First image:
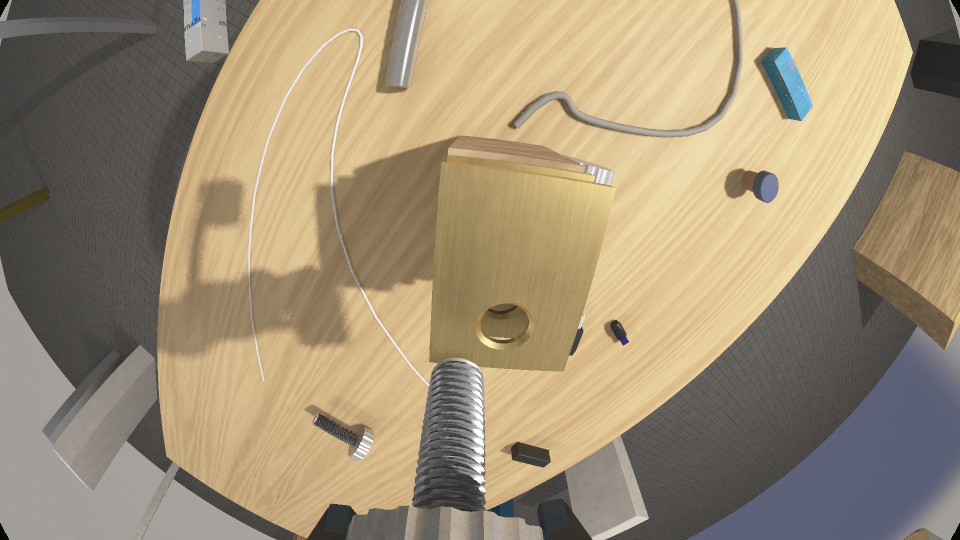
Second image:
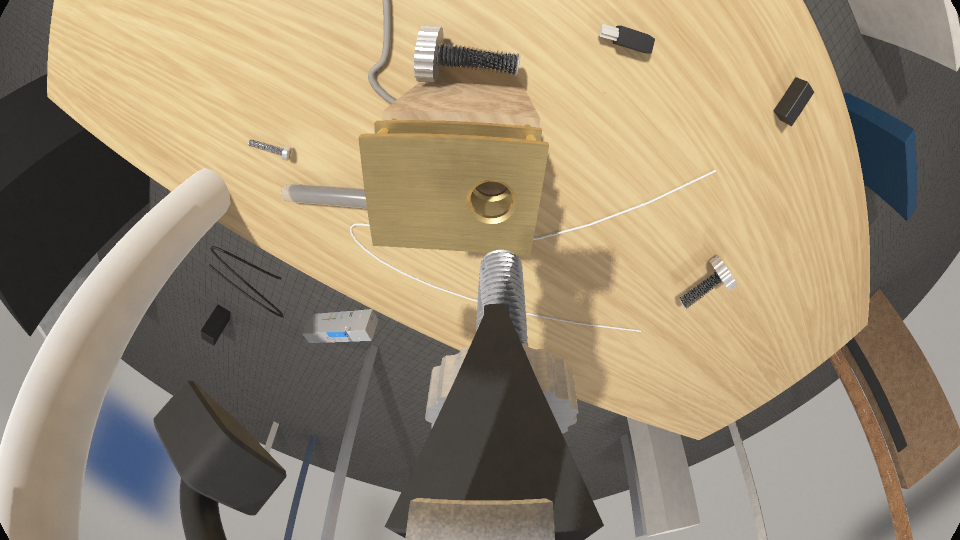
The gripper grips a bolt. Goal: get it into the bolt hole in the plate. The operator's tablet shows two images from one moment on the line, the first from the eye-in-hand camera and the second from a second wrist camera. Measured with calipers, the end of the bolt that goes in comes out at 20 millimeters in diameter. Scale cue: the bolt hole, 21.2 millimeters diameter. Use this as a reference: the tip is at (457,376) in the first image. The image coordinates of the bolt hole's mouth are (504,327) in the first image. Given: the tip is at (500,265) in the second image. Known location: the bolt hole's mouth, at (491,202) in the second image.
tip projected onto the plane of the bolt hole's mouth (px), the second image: (500,233)
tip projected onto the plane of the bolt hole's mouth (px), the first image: (460,334)
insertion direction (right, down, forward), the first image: [-0.01, -0.44, 0.90]
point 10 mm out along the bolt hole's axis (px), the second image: (491,212)
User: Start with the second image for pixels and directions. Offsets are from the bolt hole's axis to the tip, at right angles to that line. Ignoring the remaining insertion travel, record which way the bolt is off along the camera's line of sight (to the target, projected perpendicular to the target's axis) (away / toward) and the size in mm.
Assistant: Away, 19 mm
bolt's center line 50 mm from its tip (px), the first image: (449,499)
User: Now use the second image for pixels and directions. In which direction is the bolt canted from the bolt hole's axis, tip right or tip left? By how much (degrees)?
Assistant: 0°
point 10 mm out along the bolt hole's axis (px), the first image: (506,341)
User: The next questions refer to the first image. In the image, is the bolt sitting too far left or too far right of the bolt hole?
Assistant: Left
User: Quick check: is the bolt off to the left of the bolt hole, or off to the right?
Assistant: It's off to the left.
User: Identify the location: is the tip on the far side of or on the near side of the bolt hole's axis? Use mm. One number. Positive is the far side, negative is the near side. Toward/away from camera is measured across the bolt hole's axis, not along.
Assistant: 4
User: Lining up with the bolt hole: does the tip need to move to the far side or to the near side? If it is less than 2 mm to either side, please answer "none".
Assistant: near side
